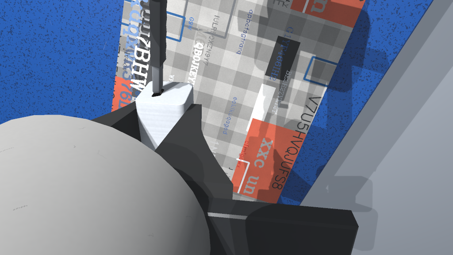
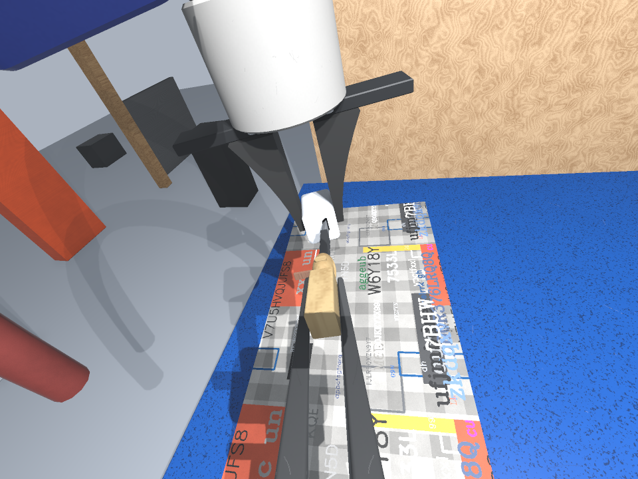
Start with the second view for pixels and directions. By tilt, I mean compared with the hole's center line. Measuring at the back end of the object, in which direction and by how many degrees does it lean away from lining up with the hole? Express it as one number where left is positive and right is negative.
+6°
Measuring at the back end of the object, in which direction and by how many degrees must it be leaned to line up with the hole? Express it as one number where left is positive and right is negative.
-6°
